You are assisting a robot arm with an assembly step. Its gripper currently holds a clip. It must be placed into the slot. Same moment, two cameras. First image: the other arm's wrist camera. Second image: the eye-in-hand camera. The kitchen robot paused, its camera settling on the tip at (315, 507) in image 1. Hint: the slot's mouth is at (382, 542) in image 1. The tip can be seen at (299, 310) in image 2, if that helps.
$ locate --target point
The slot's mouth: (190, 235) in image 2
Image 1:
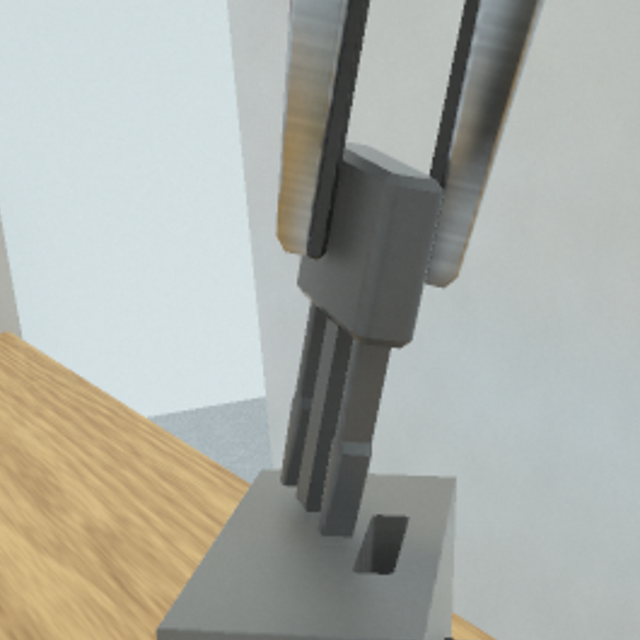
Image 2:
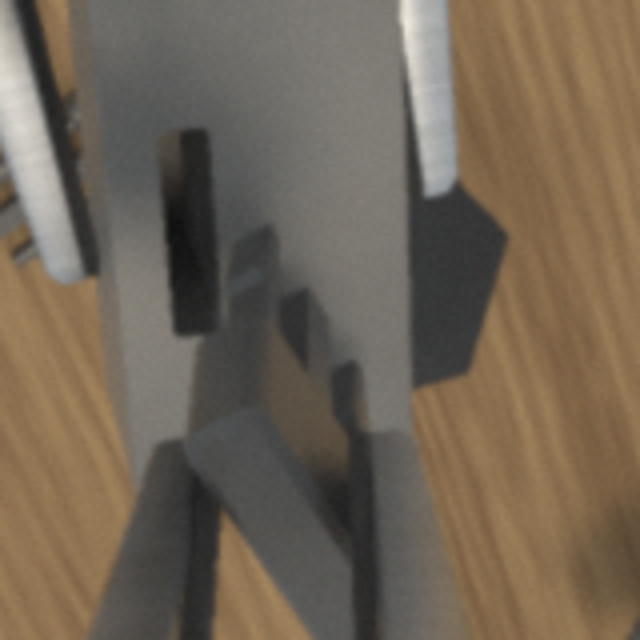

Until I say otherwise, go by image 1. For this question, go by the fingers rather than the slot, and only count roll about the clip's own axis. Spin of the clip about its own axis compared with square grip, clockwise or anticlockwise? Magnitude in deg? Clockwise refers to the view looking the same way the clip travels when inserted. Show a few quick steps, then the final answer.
Across its tip, its midline runs from (299, 506) to (330, 508)
Square in the fingers, that would run from (298, 503) to (331, 511)
So it's rolled about 27° anticlockwise
Answer: anticlockwise, 27 degrees
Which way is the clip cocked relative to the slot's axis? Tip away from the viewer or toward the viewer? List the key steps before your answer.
If it were straight, the clip would be seen about 71° from end-on
It's seen about 70° from end-on
Its tail end leans 71 - 70 = 1° toward the viewer, so its tip points away from the viewer
Answer: away
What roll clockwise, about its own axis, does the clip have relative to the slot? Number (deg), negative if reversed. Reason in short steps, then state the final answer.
Across its tip, its midline runs from (299, 506) to (330, 508)
Matched to the slot, that would run from (298, 503) to (331, 511)
So it's rolled about 27° anticlockwise
Answer: -27
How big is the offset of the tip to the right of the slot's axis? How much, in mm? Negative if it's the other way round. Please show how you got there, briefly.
Tip at (315, 507), slot at (382, 542)
Gap along the axis ≈ 1.3 mm
Pushed straight in, it lands at (315, 517)
Its miss has a component of 66.8 px to the left
Scale that way ≈ 8.24 px/mm
Offset = 66.8 / 8.24 = 8.1 mm
Answer: -8.1
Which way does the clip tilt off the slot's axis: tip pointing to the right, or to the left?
left
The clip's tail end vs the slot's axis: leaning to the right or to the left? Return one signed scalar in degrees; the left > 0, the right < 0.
-11
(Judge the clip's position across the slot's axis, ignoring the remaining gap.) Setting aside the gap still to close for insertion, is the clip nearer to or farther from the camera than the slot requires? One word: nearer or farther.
farther
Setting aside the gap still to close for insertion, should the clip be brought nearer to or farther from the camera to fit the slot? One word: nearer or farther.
nearer
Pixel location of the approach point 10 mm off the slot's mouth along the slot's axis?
(382, 460)
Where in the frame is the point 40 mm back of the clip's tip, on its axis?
(378, 168)
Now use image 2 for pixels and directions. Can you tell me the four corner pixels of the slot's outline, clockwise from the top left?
(155, 132), (209, 126), (224, 333), (173, 339)
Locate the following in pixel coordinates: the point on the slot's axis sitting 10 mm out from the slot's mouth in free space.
(207, 281)
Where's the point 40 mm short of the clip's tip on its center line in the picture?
(297, 538)
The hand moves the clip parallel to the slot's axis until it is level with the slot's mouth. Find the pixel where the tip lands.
(296, 304)
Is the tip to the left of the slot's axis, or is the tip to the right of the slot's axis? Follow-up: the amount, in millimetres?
right, 6.5 mm
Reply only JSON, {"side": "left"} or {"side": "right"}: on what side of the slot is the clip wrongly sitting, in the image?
{"side": "right"}
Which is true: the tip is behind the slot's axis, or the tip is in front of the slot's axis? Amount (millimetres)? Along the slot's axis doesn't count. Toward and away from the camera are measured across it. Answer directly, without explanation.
behind, 10.4 mm
